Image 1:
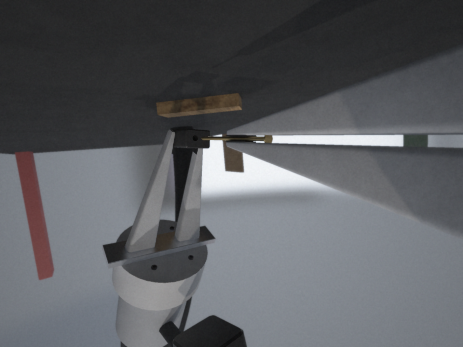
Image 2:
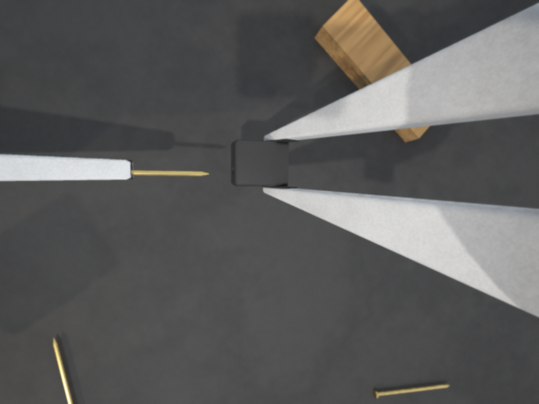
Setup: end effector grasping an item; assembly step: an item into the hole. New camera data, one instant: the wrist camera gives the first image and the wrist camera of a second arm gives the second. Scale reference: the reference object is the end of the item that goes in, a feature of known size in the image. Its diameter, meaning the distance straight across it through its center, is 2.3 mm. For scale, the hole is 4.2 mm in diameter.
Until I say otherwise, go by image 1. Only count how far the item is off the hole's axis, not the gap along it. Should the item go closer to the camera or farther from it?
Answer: Farther
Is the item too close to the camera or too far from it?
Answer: Too close
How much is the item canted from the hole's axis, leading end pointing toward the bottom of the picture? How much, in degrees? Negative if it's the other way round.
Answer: 0.0
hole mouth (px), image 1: (195, 138)
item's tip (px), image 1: (200, 138)
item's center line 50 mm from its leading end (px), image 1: (252, 138)
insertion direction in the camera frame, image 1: [-0.61, -0.13, 0.78]
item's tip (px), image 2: (208, 173)
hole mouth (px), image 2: (233, 169)
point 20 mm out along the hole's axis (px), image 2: (186, 168)
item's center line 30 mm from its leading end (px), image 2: (133, 172)
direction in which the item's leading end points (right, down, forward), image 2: [0.96, -0.02, 0.29]
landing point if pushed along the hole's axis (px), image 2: (233, 174)
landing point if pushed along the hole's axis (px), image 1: (192, 138)
